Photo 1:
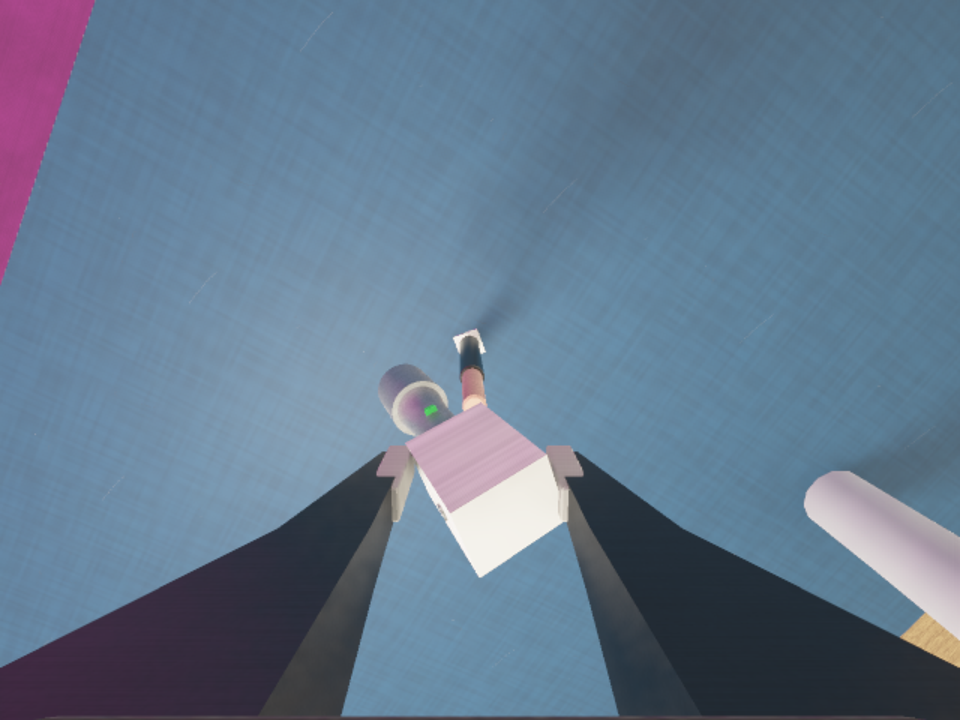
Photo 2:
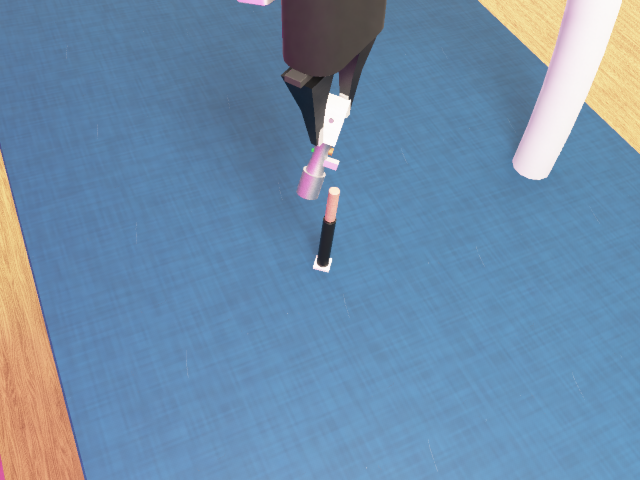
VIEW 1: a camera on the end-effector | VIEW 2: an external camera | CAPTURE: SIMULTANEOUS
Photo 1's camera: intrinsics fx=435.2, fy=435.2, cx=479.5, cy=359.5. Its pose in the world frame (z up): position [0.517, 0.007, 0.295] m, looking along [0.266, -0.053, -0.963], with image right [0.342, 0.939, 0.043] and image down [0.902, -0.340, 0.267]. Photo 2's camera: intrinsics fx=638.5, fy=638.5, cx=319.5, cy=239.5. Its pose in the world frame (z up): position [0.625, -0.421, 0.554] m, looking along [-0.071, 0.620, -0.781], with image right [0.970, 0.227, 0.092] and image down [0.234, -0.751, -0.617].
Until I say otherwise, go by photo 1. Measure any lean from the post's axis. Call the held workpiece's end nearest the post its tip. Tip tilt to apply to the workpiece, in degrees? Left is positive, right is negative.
-22°
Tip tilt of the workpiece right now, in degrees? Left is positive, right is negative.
+22°
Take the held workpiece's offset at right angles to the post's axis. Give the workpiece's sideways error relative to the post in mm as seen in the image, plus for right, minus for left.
-30.4 mm
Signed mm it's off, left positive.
30.4 mm
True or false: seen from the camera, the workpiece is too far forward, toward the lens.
True
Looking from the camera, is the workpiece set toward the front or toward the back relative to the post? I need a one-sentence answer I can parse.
It is set toward the front.
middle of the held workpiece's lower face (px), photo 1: (403, 388)
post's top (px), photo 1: (474, 406)
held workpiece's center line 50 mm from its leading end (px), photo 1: (446, 439)
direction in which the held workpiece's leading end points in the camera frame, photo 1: [-0.41, -0.25, 0.88]
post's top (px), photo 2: (334, 190)
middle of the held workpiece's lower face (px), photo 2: (306, 194)
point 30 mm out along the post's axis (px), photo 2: (338, 167)
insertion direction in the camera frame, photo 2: [-0.09, 0.62, 0.78]
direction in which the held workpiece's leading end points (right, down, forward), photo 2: [-0.29, 0.81, 0.52]
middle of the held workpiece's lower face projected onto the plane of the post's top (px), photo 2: (306, 202)
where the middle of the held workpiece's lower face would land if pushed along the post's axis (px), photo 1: (406, 379)
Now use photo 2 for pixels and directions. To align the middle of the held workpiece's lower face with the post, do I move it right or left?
right
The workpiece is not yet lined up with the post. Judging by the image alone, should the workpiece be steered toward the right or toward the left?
Toward the right
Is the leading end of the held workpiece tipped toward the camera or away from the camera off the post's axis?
toward
